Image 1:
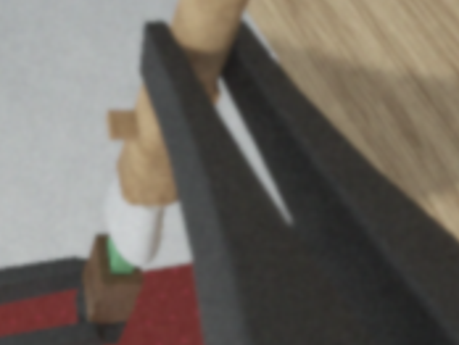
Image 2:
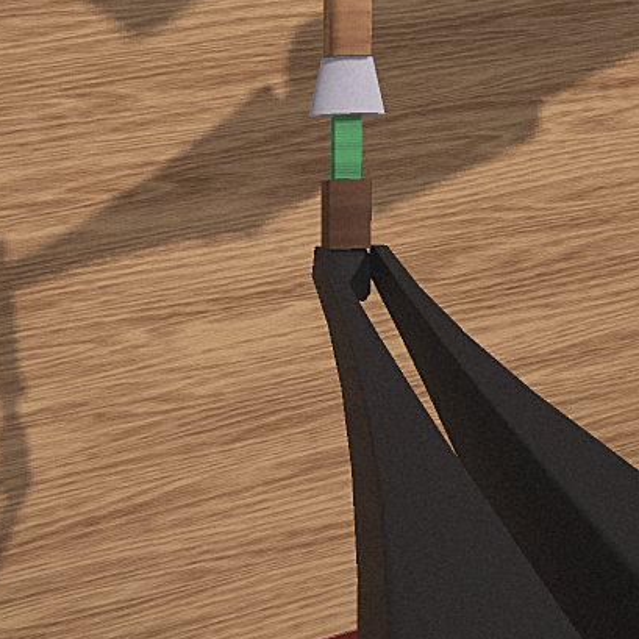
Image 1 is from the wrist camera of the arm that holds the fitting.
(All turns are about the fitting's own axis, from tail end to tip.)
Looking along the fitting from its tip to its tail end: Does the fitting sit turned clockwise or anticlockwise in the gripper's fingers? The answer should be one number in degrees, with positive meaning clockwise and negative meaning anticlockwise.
0
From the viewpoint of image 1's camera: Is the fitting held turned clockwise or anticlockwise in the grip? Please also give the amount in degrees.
0°
